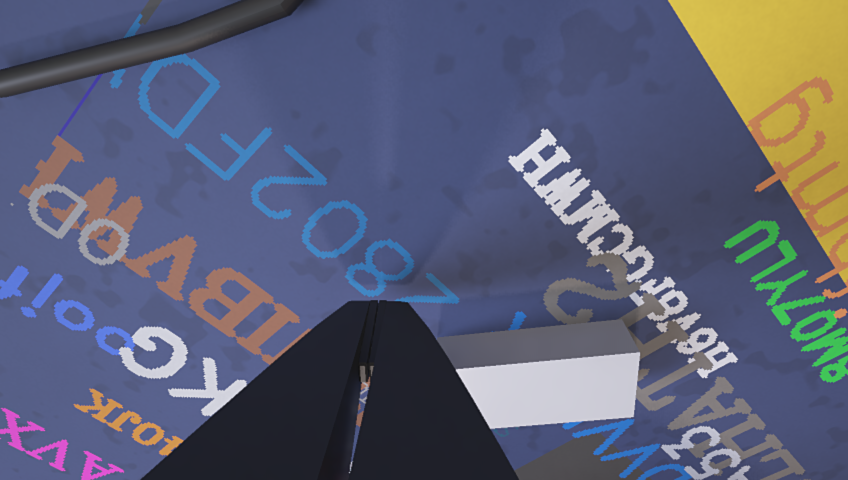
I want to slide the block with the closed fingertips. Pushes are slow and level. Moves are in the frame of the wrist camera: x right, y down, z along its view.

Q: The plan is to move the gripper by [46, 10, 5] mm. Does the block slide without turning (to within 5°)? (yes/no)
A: no

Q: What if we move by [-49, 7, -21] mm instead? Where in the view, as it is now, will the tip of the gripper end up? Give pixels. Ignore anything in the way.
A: [94, 364]

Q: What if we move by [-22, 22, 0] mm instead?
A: [281, 408]

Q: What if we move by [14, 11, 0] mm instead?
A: [443, 357]

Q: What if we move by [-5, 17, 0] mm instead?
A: [355, 384]
